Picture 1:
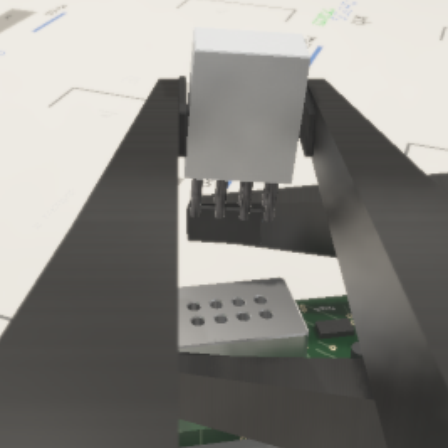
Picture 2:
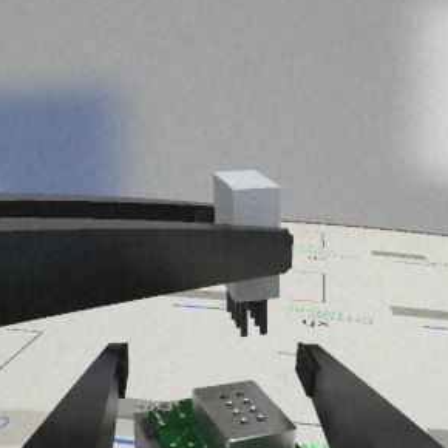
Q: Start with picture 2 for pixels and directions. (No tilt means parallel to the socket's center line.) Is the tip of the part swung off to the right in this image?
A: Yes.
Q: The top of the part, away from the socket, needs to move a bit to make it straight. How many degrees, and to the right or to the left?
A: 2.0° to the right
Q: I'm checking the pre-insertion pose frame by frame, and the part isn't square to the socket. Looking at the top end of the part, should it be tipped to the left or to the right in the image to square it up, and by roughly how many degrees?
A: To the right, about 2.0°
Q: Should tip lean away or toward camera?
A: toward
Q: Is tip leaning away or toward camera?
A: away
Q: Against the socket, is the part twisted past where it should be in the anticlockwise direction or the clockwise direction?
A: clockwise
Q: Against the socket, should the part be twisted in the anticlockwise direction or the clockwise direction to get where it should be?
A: anticlockwise
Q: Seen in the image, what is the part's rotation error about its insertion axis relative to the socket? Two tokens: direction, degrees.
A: clockwise 8.9
